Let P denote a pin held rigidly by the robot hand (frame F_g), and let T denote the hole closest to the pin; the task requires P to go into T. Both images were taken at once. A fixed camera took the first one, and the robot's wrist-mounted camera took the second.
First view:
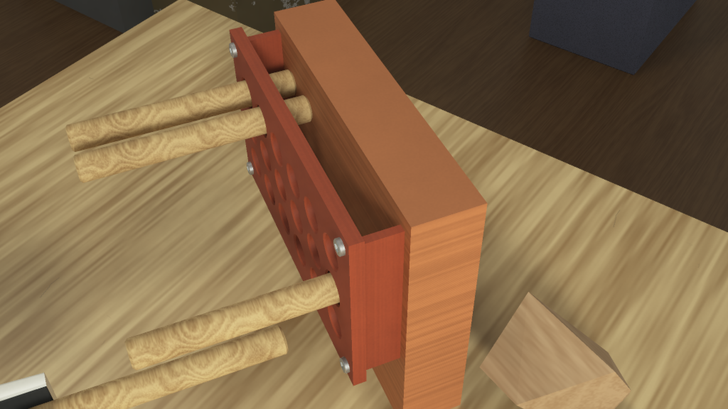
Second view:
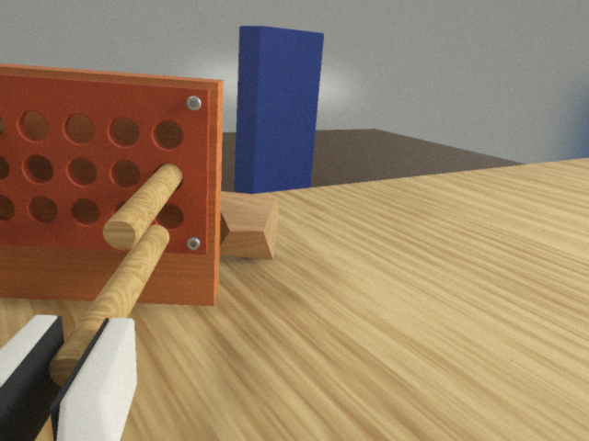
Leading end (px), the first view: [283, 338]
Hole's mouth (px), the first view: [334, 321]
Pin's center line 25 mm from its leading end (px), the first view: [211, 363]
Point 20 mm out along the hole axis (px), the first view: [278, 340]
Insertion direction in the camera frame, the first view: [0.92, -0.28, 0.27]
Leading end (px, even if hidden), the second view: [156, 236]
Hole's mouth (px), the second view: [168, 216]
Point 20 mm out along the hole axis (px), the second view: [158, 233]
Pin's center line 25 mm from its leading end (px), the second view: [140, 262]
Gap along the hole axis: 18 mm
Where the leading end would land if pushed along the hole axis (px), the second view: [166, 221]
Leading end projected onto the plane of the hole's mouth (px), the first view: [333, 321]
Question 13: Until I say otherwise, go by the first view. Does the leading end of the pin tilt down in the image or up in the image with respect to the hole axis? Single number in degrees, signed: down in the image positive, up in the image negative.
0
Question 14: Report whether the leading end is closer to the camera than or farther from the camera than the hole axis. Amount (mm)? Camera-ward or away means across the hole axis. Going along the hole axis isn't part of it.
2 mm farther
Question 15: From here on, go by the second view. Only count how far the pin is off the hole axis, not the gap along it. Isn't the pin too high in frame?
No
